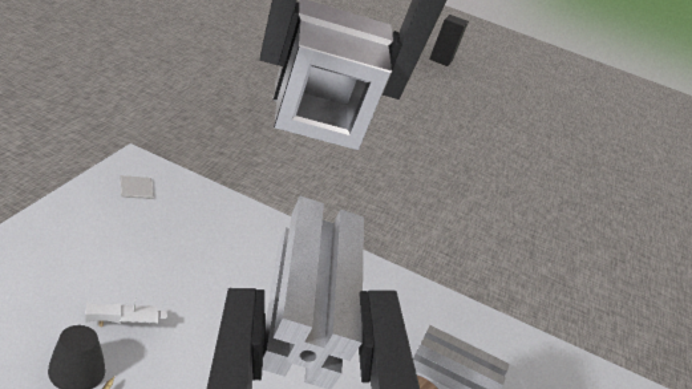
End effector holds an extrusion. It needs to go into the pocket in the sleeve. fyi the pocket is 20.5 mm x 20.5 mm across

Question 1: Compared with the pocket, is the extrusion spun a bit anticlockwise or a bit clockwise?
clockwise

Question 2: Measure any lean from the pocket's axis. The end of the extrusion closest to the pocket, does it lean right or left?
It leans right.

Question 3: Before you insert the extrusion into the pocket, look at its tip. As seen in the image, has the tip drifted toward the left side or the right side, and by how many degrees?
The right side, 2.5 degrees

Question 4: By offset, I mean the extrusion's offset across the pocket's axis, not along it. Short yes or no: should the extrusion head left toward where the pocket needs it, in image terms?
No

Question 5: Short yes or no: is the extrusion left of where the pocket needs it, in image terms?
Yes

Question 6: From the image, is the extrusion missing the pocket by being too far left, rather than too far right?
Yes

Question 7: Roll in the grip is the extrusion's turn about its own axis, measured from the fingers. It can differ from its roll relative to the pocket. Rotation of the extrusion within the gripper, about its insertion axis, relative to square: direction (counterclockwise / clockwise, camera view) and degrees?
clockwise, 18.8°

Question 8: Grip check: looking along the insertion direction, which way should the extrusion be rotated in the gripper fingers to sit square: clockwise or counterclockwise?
Counterclockwise

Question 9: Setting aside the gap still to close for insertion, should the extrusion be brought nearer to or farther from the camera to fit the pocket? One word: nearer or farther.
nearer

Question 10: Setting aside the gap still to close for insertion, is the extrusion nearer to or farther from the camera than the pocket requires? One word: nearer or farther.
farther
